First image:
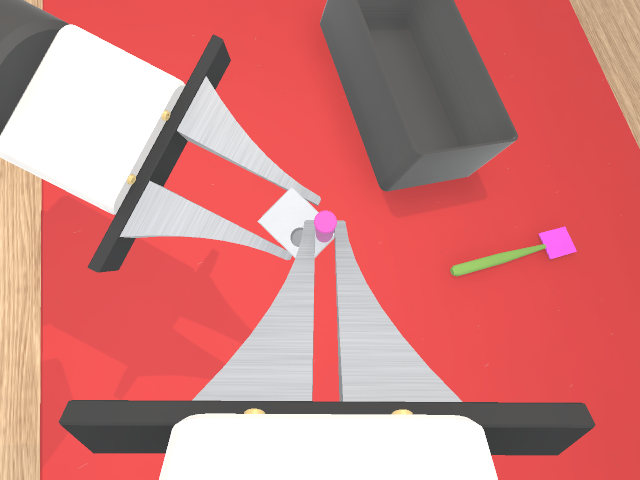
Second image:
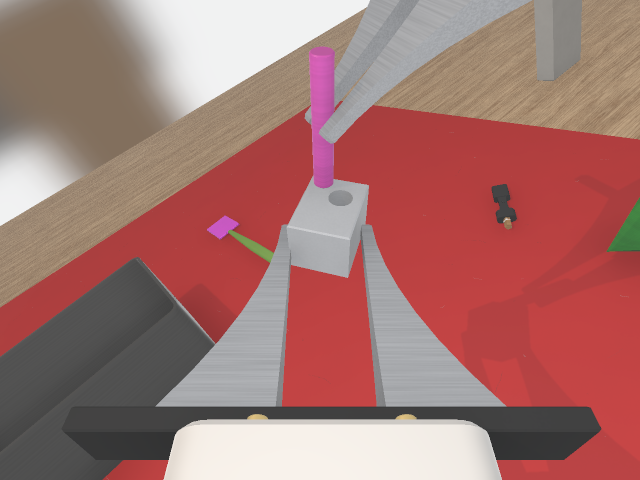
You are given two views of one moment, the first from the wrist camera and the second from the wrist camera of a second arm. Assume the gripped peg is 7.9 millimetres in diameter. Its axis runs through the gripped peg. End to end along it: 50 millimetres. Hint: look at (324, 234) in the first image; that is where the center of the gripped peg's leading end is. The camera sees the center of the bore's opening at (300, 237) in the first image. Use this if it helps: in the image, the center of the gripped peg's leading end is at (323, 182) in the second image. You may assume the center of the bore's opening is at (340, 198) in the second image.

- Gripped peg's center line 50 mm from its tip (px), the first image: (325, 221)
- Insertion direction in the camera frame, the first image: [0.00, 0.07, 1.00]
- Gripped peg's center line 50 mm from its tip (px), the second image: (321, 51)
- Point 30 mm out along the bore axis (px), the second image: (342, 127)
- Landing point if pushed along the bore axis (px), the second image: (323, 182)
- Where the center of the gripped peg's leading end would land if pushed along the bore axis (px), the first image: (324, 234)
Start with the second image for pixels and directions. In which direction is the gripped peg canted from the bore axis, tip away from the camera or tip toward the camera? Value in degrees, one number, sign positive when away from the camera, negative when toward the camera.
0
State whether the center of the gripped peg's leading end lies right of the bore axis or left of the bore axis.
Left
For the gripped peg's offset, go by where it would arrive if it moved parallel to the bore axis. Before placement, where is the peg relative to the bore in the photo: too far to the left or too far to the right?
It's too far to the left.
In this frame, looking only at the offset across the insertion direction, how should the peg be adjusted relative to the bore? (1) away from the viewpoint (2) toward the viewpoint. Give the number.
2
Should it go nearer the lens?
Yes
